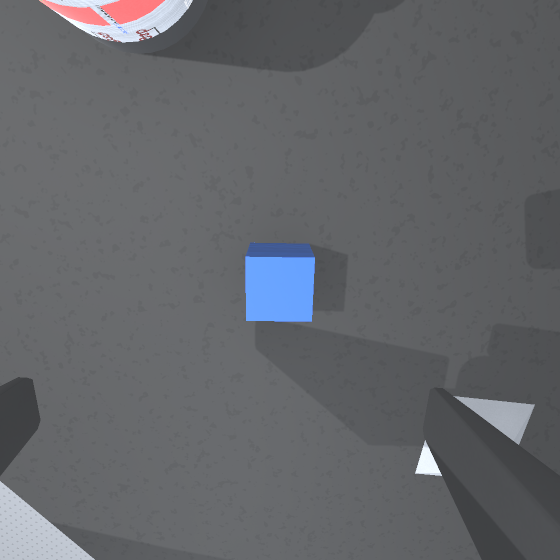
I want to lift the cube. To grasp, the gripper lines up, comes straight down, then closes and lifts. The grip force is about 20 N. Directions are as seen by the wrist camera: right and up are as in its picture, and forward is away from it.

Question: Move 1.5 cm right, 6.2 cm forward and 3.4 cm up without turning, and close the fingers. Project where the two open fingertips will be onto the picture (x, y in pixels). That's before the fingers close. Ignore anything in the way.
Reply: (164, 278) and (402, 285)

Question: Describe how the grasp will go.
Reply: It's held firmly, and lifts cleanly.

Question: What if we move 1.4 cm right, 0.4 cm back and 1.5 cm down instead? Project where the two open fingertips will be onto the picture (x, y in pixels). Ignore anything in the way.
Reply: (77, 462) and (483, 471)

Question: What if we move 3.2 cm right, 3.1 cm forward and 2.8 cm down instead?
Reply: (185, 450) and (481, 457)

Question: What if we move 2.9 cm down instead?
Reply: (36, 506) and (426, 513)
